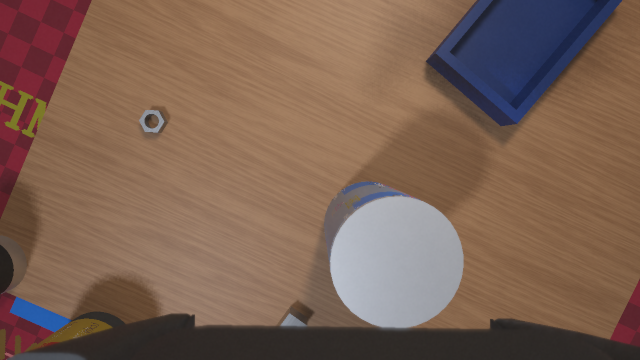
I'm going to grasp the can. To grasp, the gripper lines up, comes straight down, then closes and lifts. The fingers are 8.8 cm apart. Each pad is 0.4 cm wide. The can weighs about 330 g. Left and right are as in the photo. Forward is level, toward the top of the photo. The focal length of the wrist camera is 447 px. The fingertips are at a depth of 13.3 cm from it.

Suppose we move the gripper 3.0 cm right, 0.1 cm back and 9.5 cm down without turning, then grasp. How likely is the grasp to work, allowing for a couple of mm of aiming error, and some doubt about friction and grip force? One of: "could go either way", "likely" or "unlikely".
likely

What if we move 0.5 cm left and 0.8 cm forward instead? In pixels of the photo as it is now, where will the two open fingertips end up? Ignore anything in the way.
(177, 294) and (473, 299)

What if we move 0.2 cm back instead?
(195, 328) and (489, 333)
